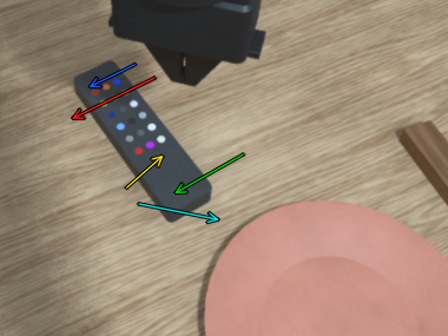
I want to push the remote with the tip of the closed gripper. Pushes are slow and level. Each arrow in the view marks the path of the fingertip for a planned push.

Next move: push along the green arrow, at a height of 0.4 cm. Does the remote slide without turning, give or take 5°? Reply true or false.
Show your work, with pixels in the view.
The push goes from (243, 154) to (176, 192).
In the view, it goes mostly left.
The center of mass is at (138, 135).
The push's line passes below the center of mass.
Pushing left, below the center of mass, turns it clockwise.
Answer: false
